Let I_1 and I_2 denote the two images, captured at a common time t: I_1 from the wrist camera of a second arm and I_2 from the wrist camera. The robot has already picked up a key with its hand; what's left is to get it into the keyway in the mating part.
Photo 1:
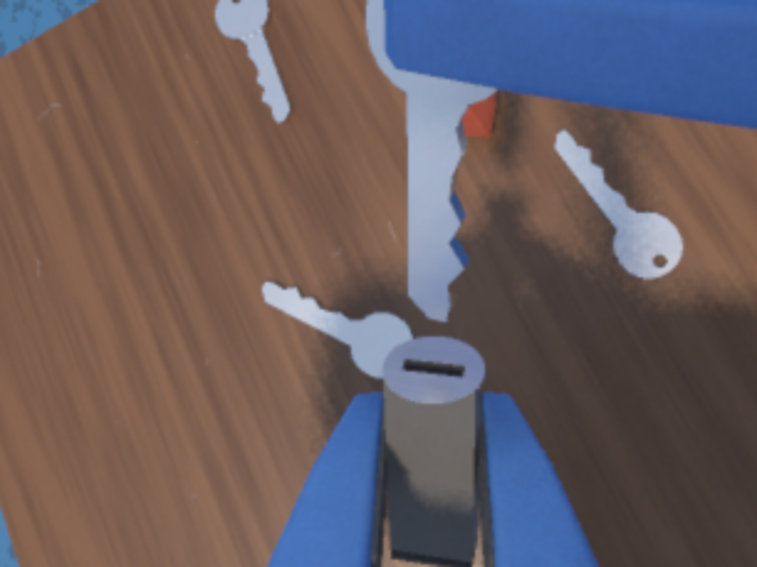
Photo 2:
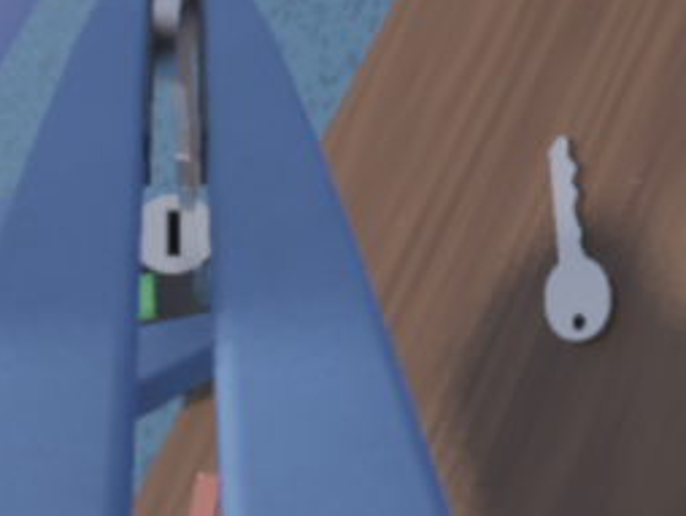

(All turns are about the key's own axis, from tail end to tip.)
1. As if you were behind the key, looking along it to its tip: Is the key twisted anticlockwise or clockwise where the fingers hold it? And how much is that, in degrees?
10.6° clockwise
